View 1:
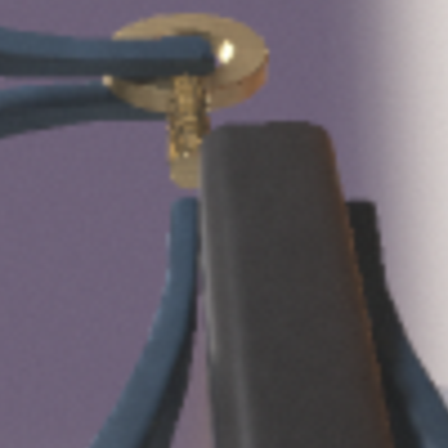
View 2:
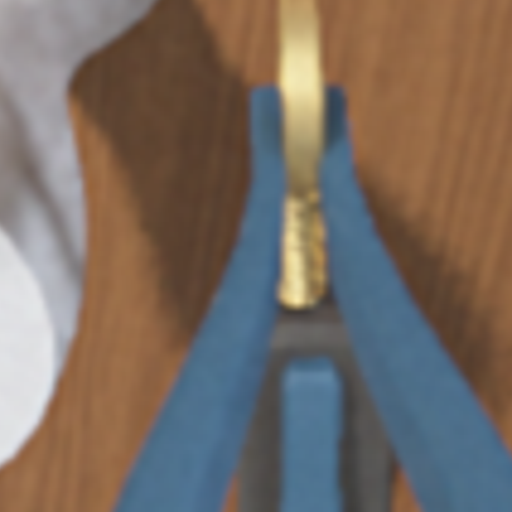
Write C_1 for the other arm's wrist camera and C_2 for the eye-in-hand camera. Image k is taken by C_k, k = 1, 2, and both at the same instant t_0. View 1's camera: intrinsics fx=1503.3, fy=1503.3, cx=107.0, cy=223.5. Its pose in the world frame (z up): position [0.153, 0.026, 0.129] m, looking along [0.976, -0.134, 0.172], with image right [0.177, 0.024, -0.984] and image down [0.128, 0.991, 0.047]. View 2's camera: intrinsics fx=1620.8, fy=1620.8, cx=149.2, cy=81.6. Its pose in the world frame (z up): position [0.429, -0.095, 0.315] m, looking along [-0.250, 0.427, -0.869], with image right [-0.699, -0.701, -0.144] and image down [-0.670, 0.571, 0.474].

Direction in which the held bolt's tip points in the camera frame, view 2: [0.05, 0.83, 0.56]
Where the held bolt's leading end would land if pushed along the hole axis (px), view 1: [193, 206]
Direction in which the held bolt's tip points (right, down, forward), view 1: [-0.02, 0.57, -0.82]
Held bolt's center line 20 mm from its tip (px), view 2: [299, 159]
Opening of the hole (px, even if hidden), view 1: [264, 203]
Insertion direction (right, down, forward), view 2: [0.05, 0.83, 0.56]
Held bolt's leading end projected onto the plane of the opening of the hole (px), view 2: [298, 338]
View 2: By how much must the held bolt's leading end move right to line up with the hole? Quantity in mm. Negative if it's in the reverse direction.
-0.1
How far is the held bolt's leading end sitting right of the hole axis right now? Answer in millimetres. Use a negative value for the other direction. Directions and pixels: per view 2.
0.1
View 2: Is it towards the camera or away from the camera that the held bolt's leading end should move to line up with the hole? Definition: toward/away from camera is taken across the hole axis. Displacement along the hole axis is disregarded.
Away
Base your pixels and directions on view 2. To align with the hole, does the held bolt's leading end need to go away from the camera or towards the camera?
Away
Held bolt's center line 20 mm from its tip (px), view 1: [187, 96]
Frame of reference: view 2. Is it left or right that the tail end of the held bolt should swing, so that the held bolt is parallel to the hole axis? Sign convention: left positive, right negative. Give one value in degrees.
0
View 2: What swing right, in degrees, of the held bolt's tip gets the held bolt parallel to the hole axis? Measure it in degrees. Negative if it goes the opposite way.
0
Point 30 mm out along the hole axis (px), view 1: [250, 86]
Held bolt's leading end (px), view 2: [298, 289]
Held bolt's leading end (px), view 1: [191, 171]
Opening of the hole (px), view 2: [298, 290]
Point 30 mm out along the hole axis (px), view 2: [298, 101]
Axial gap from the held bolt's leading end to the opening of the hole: 8.2 mm
